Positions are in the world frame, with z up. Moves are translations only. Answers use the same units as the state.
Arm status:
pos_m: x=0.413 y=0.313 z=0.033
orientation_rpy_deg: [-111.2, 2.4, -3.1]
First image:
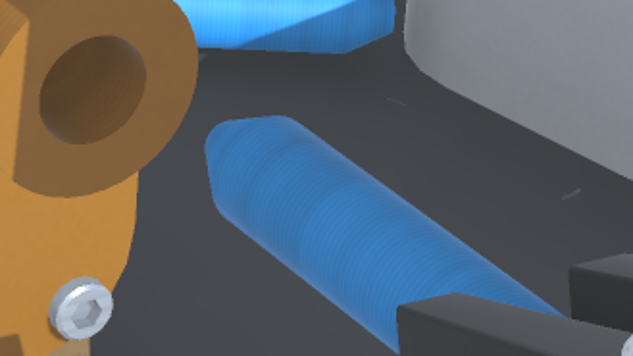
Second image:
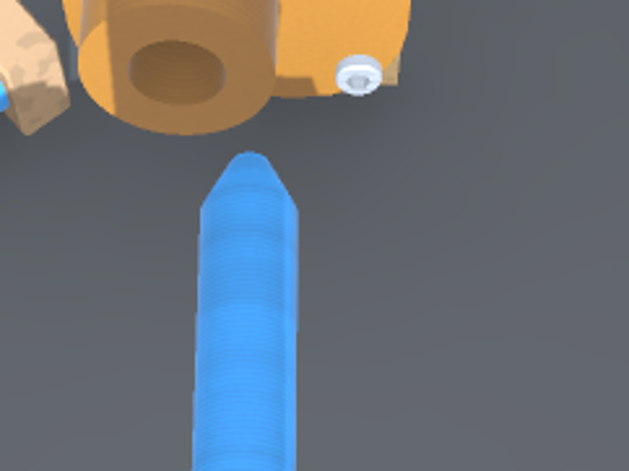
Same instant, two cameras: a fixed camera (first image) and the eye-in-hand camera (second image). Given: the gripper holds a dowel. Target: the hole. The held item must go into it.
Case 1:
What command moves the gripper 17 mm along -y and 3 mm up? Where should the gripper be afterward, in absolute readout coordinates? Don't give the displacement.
x=0.413 y=0.296 z=0.036
